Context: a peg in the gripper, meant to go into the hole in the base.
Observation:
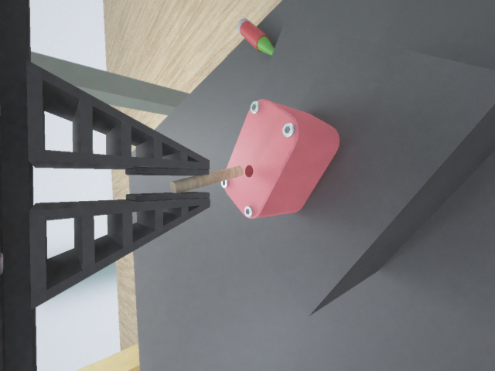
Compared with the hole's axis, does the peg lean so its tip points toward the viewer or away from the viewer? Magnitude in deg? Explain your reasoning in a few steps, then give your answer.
Tip at (239, 171)
30 mm back along its center line: (183, 185)
If it were straight, that would be at (181, 169)
The difference has a component of 0.8 px toward the viewer
At about 1.09 px/mm, that's 0.8 / 1.09 = 0.7 mm
Its rear end leans asin(0.7 / 30) = 1° that way, so its tip points away from the viewer
Answer: Away, 1°
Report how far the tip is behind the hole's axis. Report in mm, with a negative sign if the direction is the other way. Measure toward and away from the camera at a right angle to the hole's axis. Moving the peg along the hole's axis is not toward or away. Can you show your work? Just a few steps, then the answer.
Tip at (239, 171), hole at (249, 171)
Gap along the axis ≈ 5.4 mm
Pushed straight in, it lands at (247, 171)
Its miss has a component of 1.0 px away from the viewer
Scale that way ≈ 1.3 px/mm
Offset = 1.0 / 1.3 = 0.8 mm
Answer: 0.8
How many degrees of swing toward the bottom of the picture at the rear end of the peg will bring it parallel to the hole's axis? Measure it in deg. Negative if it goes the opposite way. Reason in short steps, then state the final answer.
Tip at (239, 171)
30 mm back along its center line: (183, 185)
If it were straight, that would be at (181, 169)
The difference has a component of 15.9 px toward the bottom of the picture
At about 2.46 px/mm, that's 15.9 / 2.46 = 6.5 mm
Its rear end leans asin(6.5 / 30) = 13° that way, so its tip points toward the top of the picture
Answer: -13
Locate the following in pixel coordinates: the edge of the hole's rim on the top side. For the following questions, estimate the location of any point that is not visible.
(249, 165)
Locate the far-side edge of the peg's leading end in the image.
(236, 170)
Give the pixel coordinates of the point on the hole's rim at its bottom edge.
(248, 177)
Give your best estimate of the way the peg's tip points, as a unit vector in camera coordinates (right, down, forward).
[0.73, -0.23, 0.64]
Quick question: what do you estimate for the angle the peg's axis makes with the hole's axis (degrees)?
13°
